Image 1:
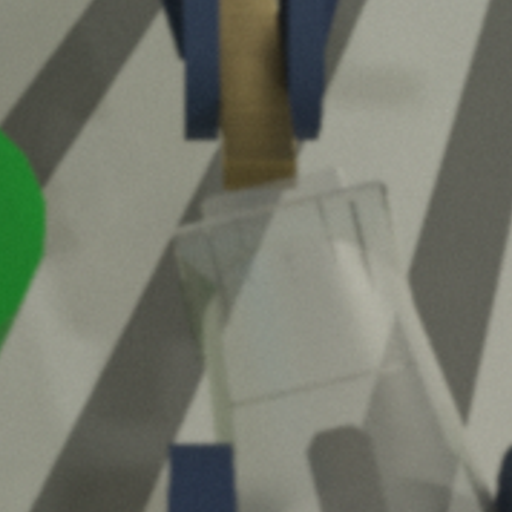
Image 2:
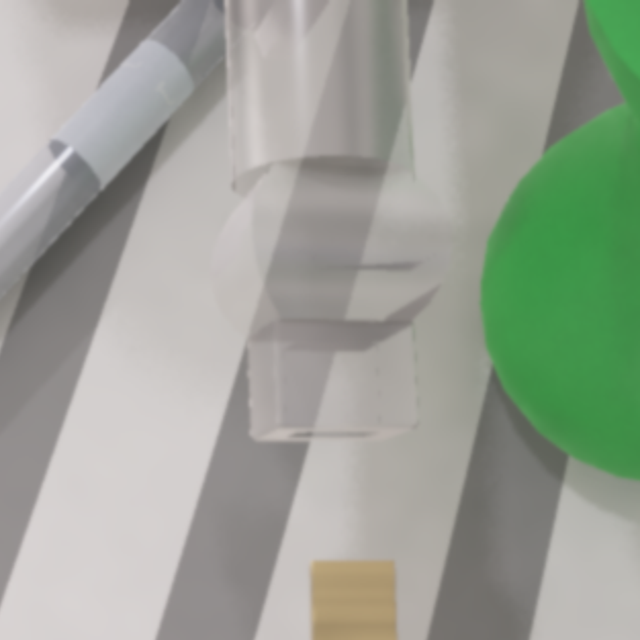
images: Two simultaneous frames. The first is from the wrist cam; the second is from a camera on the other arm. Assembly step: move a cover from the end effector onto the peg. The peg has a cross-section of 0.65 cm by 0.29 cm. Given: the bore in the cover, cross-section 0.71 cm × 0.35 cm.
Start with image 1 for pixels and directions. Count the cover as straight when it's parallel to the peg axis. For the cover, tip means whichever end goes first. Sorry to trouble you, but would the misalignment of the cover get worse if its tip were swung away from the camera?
Yes

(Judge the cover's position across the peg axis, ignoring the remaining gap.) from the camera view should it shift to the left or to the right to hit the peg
to the left

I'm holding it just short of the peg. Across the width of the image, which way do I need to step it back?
To the left.

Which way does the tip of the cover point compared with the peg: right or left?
Left

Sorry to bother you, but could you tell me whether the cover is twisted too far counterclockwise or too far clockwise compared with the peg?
Counterclockwise

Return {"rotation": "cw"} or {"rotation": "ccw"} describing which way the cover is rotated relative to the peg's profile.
{"rotation": "ccw"}

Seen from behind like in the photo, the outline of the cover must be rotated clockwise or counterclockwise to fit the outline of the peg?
clockwise
